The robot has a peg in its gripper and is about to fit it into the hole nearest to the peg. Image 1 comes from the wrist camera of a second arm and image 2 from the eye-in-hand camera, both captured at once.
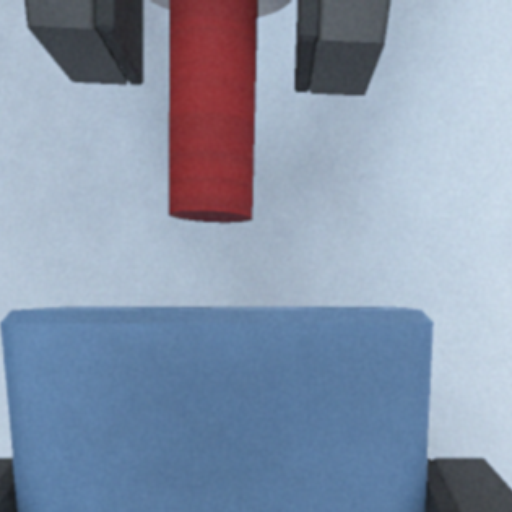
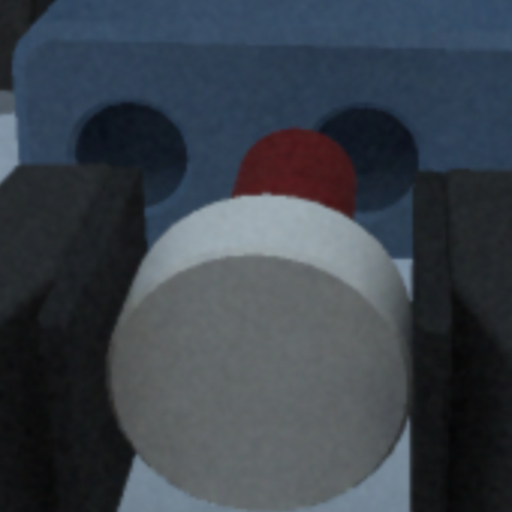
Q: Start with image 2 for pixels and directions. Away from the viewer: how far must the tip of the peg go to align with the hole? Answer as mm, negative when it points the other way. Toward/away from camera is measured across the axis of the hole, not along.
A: +1.8
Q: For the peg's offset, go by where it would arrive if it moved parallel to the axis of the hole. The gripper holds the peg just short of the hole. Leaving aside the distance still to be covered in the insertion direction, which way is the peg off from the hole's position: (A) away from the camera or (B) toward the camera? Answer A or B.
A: B
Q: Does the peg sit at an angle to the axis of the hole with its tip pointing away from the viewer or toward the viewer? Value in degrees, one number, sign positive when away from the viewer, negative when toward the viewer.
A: -3
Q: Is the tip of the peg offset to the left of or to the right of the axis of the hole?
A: left
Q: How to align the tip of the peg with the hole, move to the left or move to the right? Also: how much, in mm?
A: right, 7.0 mm
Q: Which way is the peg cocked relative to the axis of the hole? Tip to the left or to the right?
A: right
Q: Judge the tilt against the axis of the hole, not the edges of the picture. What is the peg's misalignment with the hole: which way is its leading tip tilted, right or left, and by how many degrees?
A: Right, 2 degrees
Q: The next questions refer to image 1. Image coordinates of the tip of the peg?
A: x=210, y=217
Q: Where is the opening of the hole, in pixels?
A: x=167, y=308
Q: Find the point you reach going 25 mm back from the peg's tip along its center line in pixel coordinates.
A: x=213, y=24
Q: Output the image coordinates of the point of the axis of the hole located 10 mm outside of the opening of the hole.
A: x=165, y=238
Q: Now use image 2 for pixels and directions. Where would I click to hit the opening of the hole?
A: x=363, y=163
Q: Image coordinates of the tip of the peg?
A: x=296, y=184
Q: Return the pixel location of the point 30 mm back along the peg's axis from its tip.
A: x=270, y=325
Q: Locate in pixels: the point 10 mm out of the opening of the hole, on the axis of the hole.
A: x=365, y=194
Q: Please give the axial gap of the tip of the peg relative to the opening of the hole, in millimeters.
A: 12.8 mm
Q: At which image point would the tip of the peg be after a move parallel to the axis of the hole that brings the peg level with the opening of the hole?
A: x=300, y=145
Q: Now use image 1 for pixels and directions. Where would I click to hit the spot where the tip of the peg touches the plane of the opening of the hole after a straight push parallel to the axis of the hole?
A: x=213, y=308
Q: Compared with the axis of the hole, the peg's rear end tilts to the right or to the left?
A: right
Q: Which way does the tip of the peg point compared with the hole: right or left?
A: Left
